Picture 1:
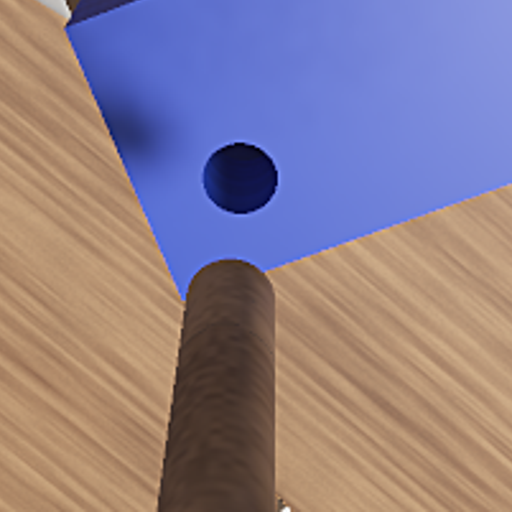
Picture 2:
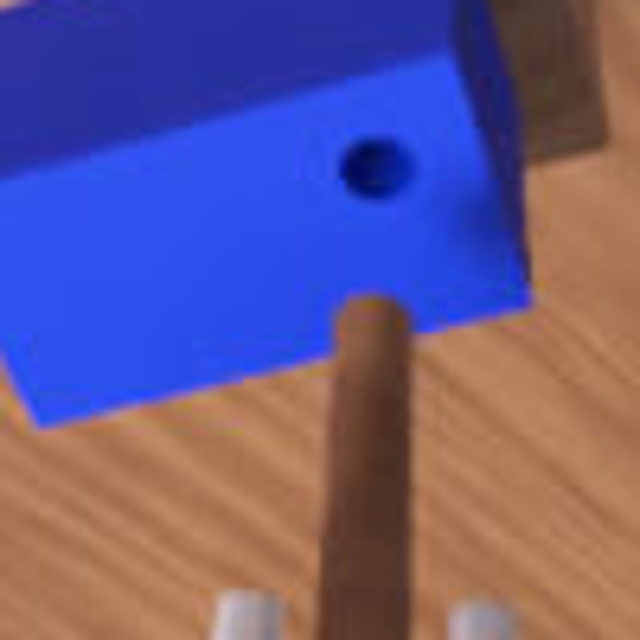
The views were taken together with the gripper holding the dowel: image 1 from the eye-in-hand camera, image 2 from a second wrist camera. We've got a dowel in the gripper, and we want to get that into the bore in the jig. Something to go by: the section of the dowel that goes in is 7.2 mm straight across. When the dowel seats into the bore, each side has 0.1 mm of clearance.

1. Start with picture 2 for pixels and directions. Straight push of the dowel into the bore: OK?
Yes. It's lined up and straight, so slide it straight in.
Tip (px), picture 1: [230, 300]
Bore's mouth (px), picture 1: [240, 178]
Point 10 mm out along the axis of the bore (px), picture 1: [236, 221]
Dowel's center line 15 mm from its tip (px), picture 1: [223, 404]
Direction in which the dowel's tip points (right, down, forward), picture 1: [0.03, -0.19, 0.98]
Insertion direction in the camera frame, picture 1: [0.03, -0.18, 0.98]
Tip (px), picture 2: [373, 325]
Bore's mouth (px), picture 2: [377, 169]
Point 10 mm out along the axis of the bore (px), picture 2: [376, 227]
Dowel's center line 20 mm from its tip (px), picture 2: [368, 472]
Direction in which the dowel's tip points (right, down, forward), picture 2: [0.08, -0.66, 0.74]
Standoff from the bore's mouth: 25.4 mm
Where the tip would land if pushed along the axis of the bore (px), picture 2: [377, 170]
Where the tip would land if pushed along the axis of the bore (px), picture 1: [240, 178]
